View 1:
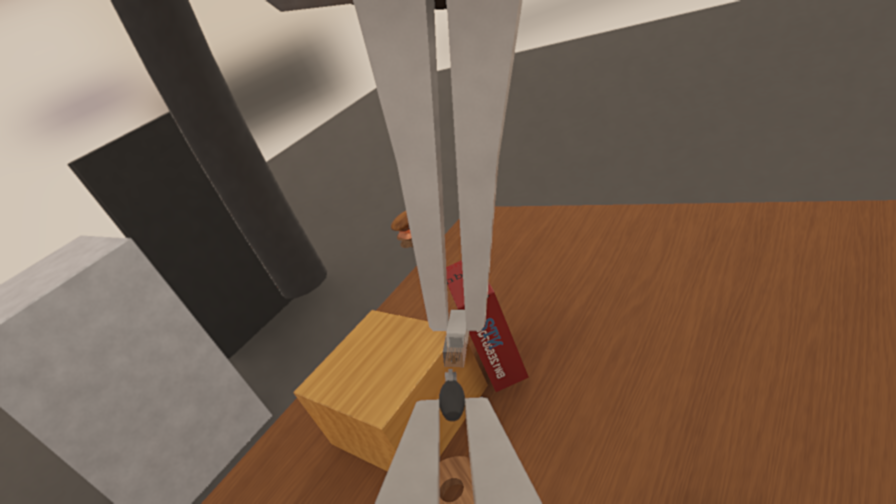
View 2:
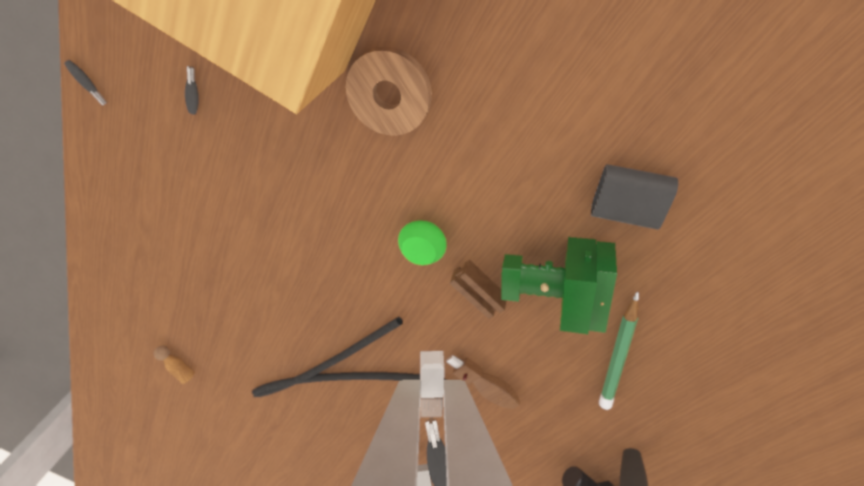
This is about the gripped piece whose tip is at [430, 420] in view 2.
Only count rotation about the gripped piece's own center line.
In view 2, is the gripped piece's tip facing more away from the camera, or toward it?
toward
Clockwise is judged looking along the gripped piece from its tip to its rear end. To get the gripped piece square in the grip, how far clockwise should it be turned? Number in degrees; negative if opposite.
-3
